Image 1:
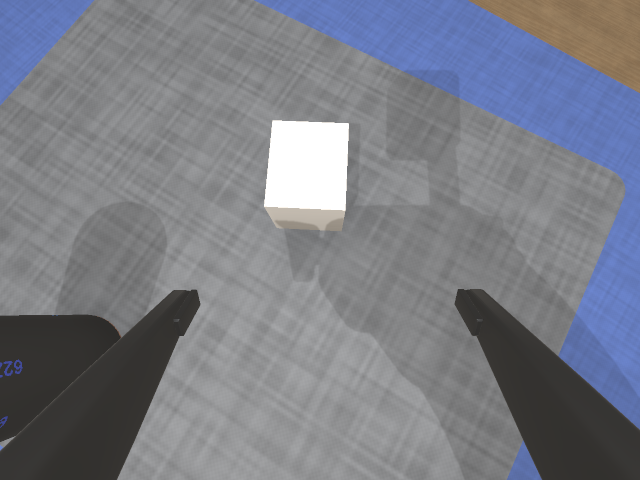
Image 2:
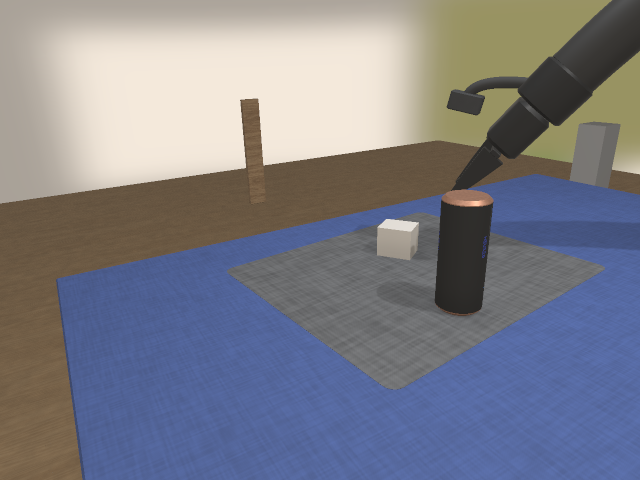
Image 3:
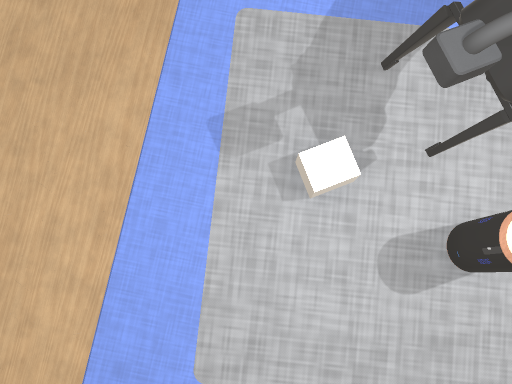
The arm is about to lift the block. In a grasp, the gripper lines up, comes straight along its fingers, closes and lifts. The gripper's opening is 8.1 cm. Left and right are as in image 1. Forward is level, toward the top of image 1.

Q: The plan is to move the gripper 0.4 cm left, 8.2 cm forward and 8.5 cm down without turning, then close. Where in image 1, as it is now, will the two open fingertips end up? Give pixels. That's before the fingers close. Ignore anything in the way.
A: [255, 170] and [384, 169]

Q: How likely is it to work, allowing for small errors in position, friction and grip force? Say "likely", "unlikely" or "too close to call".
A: likely

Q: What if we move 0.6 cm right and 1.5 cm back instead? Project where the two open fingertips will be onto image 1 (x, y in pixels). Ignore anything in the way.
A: [215, 346] and [481, 346]
